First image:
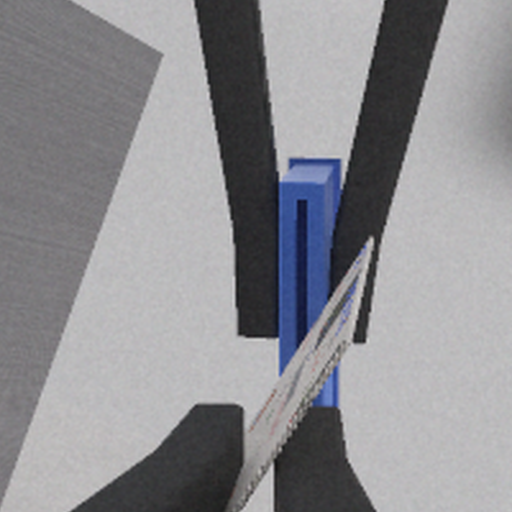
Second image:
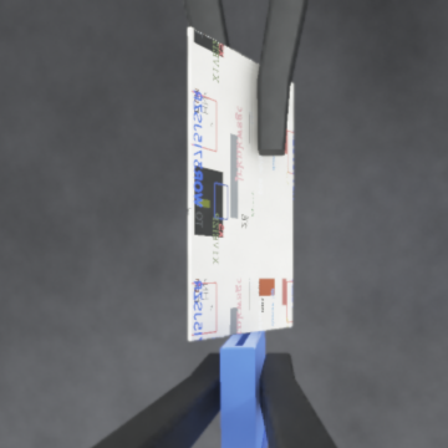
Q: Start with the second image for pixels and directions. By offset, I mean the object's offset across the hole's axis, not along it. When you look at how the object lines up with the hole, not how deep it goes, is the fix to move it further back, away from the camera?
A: No
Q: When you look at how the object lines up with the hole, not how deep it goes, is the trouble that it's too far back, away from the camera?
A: Yes
